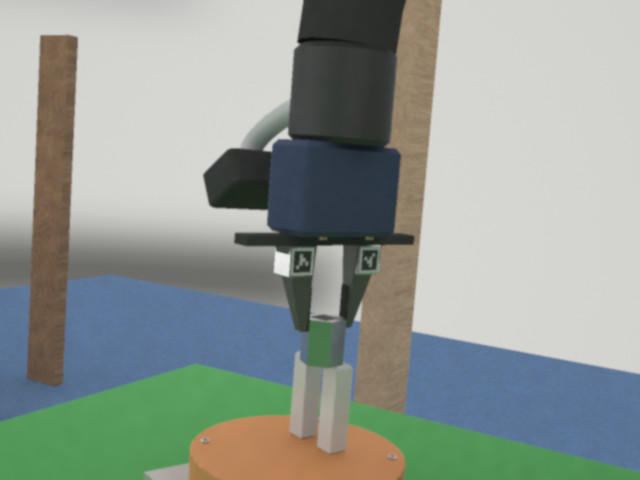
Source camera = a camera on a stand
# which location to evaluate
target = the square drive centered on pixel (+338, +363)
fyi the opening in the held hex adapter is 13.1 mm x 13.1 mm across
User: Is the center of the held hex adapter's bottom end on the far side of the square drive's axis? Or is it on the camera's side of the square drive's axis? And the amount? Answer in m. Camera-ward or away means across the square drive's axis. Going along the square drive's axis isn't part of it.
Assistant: Can't tell exactly from this view: probably between 0.0070 m to the camera's side and 0.0030 m to the far side. A closer look or another angle would help.
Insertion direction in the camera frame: [-0.08, 0.99, 0.10]
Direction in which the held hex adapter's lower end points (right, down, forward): [-0.08, 0.99, 0.10]
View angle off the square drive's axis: 75.5°
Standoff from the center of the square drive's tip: 0.0002 m

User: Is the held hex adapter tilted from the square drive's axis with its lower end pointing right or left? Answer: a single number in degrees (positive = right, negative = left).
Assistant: 0.0
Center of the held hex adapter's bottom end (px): [321, 362]
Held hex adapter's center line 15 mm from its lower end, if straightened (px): [323, 337]

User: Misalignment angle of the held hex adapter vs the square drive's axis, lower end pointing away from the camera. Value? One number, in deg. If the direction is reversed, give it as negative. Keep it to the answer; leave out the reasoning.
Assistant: 0.0
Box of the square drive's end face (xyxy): [326, 360, 351, 366]

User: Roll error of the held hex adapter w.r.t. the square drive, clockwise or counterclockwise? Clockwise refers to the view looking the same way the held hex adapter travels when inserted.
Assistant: Counterclockwise
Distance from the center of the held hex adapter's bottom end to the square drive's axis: 0.0105 m
